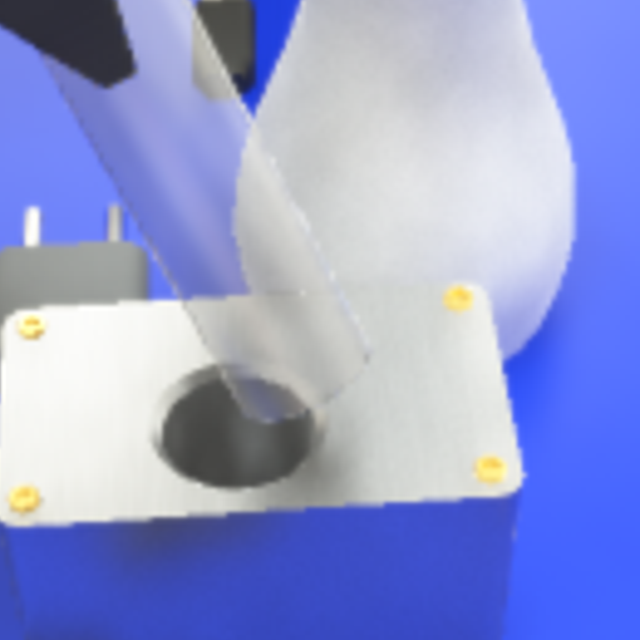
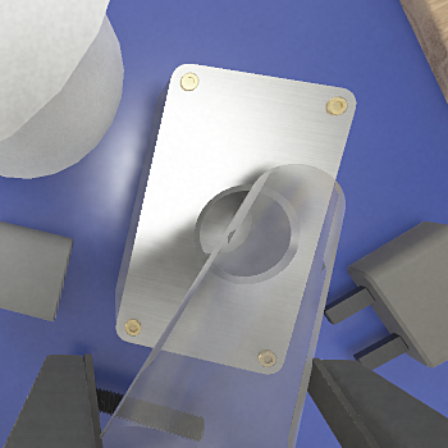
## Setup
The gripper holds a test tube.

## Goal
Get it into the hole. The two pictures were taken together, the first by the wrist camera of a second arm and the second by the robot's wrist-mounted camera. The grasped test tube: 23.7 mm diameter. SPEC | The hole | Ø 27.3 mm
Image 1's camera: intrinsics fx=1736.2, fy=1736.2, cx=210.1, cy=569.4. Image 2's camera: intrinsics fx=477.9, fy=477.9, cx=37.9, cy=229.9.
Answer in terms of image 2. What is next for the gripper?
Tilt the test tube's back end 27 deg toward the top of the picture and 20 deg further from the camera, pivoting on its leading end. Move the test tube 0.013 m toward the bottom of the picture and 0.005 m nearer to the camera. Then push it straight in.
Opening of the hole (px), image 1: [237, 423]
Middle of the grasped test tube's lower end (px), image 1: [309, 384]
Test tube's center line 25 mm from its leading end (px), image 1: [239, 257]
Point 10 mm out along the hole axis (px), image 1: [235, 382]
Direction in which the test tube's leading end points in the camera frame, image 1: [0.47, 0.78, 0.42]
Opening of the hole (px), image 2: [246, 234]
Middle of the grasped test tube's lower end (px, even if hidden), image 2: [295, 203]
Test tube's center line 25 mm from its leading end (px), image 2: [278, 244]
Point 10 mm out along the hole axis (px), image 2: [256, 239]
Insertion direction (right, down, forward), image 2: [0.15, -0.12, 0.98]
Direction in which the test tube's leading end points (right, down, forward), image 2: [0.55, -0.43, 0.72]
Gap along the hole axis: 0.015 m
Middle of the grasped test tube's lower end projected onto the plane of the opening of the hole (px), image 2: [277, 200]
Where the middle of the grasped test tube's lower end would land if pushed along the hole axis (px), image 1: [310, 444]
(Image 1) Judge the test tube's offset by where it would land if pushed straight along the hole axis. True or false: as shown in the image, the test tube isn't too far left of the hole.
True
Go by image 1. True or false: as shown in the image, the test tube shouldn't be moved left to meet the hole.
False
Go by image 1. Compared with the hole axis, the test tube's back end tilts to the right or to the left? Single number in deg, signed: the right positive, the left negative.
-25
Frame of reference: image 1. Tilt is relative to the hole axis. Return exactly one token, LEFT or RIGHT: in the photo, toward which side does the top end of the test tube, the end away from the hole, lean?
LEFT
